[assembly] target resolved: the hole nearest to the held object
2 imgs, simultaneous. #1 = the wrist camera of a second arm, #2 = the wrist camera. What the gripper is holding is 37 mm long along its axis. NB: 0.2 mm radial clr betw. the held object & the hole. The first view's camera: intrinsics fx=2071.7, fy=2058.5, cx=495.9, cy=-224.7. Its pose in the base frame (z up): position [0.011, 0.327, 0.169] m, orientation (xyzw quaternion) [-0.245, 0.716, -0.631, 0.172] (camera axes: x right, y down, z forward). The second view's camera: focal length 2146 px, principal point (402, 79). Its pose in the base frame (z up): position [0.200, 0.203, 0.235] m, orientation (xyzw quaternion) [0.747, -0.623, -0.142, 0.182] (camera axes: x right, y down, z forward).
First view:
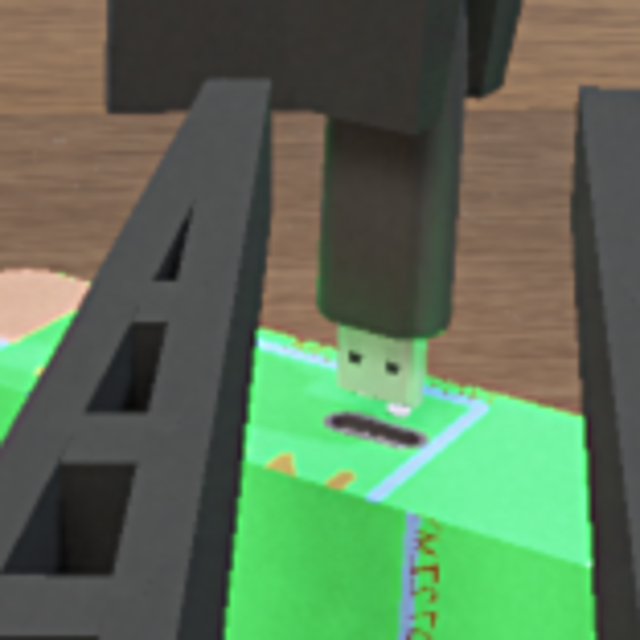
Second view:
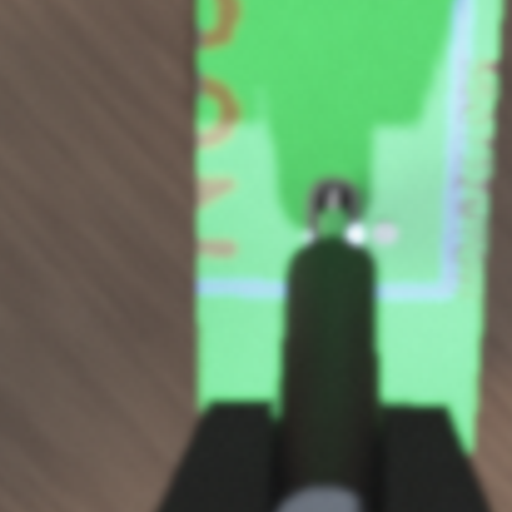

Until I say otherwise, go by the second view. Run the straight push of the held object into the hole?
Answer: Yes. It's lined up and straight, so guide it straight in.
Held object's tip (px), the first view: (378, 394)
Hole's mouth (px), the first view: (375, 430)
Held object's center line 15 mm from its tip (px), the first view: (388, 230)
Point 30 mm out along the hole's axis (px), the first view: (395, 100)
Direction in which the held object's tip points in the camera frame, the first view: [-0.06, 0.99, 0.14]
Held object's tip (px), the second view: (332, 252)
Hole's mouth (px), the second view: (333, 230)
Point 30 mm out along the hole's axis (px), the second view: (327, 455)
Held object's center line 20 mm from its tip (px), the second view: (328, 399)
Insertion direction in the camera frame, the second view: [-0.02, -0.45, 0.89]
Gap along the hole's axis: 3.4 mm
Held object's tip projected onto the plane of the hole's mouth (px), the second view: (333, 230)
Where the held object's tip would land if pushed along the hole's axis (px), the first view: (376, 430)
